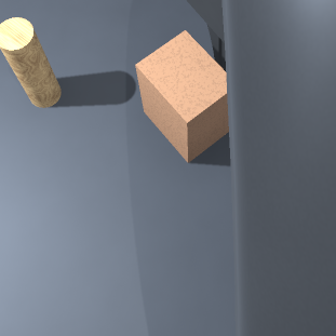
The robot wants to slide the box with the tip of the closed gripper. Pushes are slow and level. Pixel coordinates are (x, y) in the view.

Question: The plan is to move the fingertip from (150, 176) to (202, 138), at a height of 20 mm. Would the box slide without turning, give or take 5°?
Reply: No.

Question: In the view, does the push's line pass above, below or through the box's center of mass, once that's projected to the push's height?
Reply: Below it

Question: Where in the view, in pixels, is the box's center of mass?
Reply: (186, 99)
